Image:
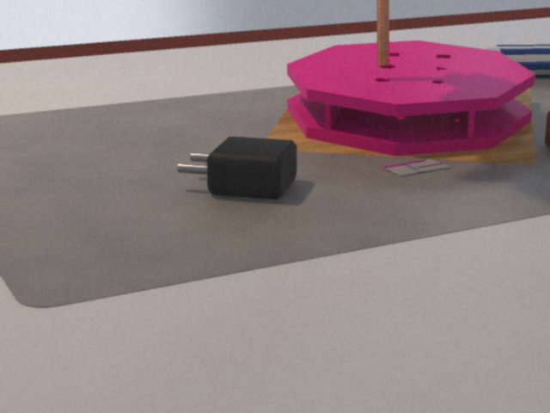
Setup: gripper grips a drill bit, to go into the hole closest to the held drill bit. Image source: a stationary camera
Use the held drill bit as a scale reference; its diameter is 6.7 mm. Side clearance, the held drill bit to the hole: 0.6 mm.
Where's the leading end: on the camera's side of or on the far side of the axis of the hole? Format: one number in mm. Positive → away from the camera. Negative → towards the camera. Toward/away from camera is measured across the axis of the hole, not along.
1.1
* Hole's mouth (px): (382, 79)
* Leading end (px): (383, 65)
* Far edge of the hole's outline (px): (382, 77)
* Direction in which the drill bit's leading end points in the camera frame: [0.03, 0.95, 0.31]
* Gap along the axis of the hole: 7.4 mm
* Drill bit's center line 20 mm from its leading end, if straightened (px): (384, 29)
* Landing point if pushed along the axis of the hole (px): (382, 79)
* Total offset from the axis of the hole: 1.1 mm
